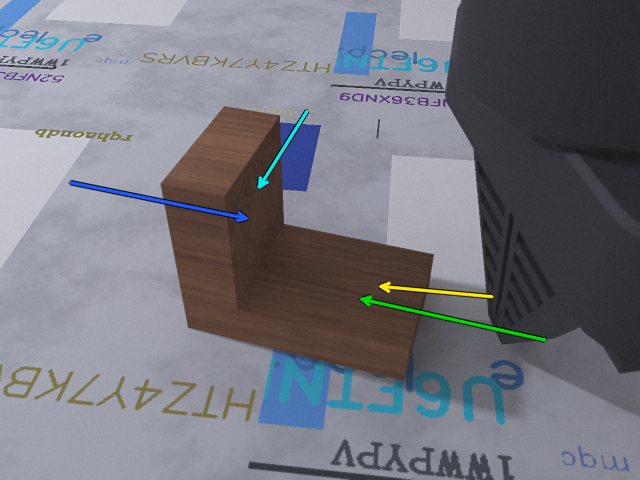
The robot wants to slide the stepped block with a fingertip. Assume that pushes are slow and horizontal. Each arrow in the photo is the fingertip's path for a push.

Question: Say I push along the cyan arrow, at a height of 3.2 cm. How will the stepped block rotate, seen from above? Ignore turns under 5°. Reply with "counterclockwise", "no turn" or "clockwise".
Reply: counterclockwise
